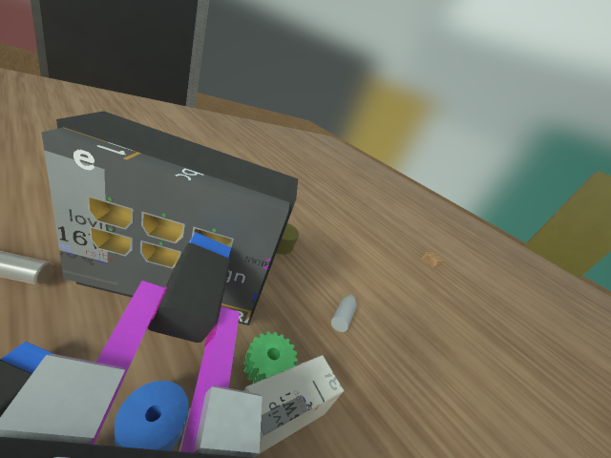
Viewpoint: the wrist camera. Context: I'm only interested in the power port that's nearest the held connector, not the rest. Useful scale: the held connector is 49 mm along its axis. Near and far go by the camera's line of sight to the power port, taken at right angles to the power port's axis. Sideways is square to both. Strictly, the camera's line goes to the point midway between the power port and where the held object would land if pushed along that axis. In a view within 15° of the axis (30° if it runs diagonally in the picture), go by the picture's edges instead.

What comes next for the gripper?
Tilt the held connector's back end 8 deg left and 2 deg to the near side, pivoting on its tip. Roll it 15 deg counterclockwise, as seen from its back end. Shift the held connector 0.9 mm to the far side. Then guide it straight in.
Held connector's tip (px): [208, 247]
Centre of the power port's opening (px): [211, 243]
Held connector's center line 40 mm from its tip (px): [188, 307]
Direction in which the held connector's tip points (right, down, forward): [-0.08, -0.60, 0.80]
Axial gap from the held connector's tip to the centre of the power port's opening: 5.5 mm
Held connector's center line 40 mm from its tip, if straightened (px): [177, 301]
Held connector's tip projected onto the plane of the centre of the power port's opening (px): [211, 241]
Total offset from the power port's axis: 0.9 mm
